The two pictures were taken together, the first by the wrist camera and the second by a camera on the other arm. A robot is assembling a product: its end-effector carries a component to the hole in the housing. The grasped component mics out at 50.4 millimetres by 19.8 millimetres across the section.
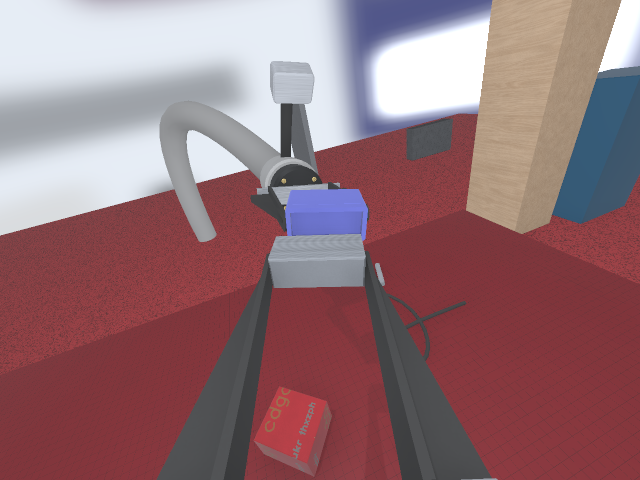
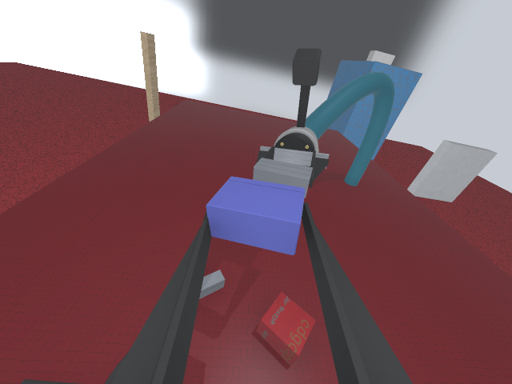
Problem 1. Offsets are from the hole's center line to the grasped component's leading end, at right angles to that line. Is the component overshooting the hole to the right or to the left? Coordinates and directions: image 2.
right

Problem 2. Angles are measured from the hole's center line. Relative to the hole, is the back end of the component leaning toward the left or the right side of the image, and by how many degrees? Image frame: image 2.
Toward the right side, 3.1 degrees

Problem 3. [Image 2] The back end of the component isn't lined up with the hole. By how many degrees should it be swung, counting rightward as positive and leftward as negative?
-3.1°

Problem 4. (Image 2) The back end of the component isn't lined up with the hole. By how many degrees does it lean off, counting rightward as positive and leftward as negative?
+3.1°
